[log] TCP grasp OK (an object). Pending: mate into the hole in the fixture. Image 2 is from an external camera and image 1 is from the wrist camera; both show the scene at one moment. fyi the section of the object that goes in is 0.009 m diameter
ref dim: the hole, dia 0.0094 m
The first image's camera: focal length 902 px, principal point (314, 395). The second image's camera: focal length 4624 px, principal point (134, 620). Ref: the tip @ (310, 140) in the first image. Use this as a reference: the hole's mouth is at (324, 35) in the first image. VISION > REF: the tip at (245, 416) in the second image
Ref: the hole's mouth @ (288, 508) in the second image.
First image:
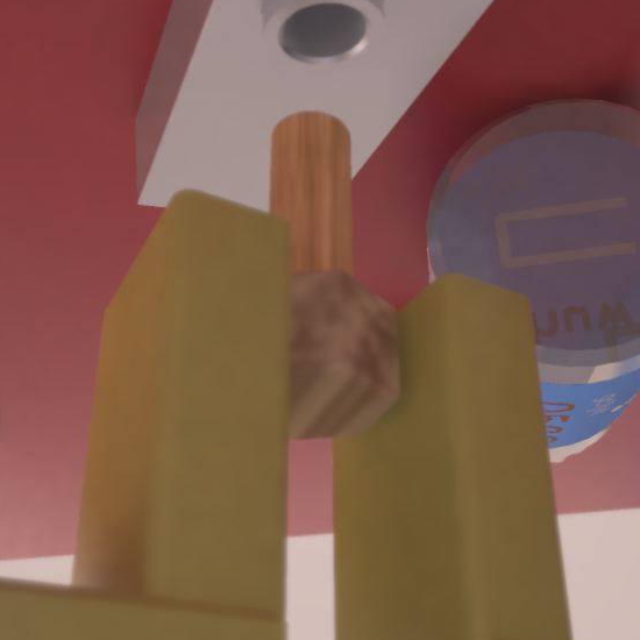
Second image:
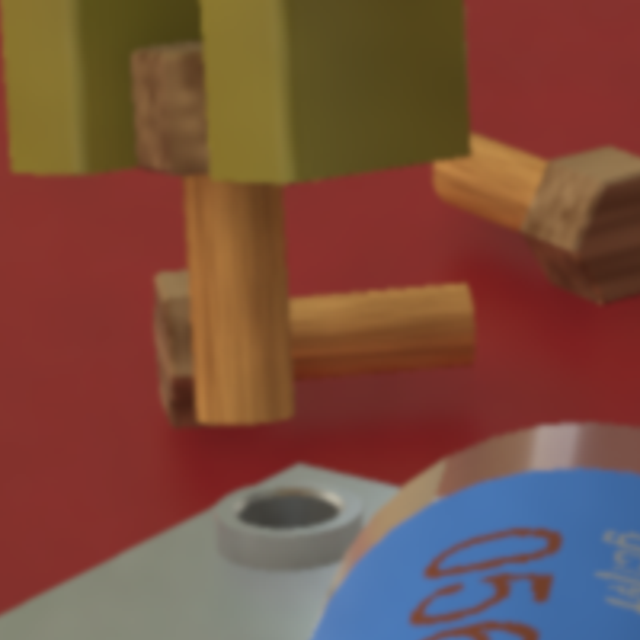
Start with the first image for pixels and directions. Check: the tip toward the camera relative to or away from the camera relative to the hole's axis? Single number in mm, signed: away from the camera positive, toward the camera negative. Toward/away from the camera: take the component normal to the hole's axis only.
4.1
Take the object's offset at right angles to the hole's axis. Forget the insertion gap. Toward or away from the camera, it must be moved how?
Toward the camera
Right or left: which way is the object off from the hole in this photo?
It's off to the left.
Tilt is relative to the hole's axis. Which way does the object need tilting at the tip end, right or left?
Left
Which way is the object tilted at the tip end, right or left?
Right
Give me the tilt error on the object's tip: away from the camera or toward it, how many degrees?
Away from the camera, 11°
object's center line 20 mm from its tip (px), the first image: (310, 288)
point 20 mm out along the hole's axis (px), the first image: (339, 196)
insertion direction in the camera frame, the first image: [-0.08, -0.96, 0.27]
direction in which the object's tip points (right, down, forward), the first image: [0.00, -0.89, 0.45]
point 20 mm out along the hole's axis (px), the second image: (280, 304)
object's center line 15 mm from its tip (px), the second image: (236, 253)
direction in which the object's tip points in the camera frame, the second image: [0.06, 0.98, 0.19]
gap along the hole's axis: 10.5 mm
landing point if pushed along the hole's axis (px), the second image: (250, 523)
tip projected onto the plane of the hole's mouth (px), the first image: (304, 60)
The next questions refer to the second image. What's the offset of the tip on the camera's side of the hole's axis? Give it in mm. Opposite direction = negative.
3.3
